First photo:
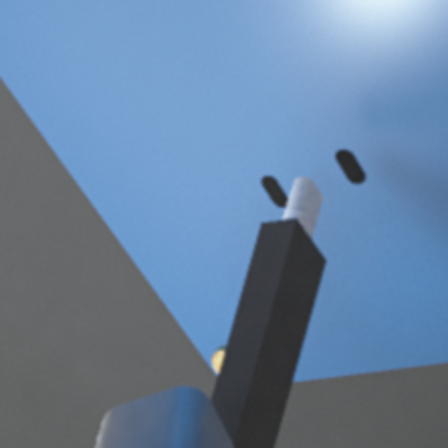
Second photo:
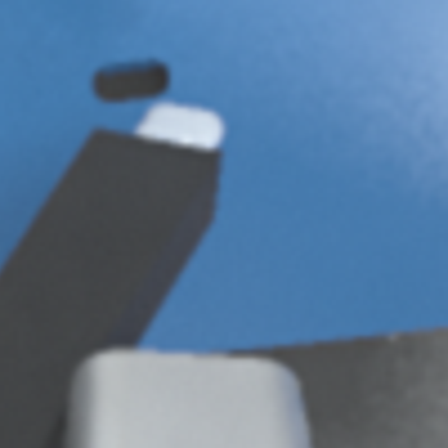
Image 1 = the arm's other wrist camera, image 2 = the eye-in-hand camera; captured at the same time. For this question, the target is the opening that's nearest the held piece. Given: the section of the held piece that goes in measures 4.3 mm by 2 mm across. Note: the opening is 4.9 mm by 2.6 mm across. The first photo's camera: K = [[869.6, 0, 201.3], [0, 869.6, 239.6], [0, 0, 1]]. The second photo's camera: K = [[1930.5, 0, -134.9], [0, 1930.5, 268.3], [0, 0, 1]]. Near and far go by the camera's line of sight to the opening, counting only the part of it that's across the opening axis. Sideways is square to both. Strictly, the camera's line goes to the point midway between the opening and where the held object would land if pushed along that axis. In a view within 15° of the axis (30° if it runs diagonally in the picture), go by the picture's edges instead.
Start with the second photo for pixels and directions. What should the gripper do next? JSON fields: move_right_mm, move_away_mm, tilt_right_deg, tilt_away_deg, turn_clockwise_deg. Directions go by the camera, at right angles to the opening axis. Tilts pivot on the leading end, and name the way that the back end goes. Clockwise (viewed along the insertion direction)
{"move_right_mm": -2.7, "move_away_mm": -0.1, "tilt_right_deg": 18, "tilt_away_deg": 1, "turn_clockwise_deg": -12}
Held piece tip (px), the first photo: (309, 189)
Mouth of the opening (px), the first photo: (350, 166)
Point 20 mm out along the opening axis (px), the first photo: (277, 274)
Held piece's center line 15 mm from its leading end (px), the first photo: (275, 307)
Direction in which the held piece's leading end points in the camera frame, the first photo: [0.28, -0.80, 0.54]
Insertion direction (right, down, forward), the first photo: [0.47, -0.58, 0.66]
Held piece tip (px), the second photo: (185, 123)
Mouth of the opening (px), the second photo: (131, 81)
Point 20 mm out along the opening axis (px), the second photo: (150, 209)
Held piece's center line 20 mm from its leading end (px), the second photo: (87, 278)
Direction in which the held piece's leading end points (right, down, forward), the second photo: [0.37, -0.44, 0.82]
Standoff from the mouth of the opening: 8 mm
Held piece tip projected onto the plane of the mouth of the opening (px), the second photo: (174, 75)
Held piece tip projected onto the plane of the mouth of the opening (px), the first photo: (338, 148)
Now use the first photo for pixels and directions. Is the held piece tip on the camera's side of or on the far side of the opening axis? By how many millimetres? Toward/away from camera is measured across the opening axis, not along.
1 mm to the camera's side
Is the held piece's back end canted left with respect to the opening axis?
No
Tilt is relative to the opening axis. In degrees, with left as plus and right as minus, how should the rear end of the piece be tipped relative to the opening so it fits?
+16°
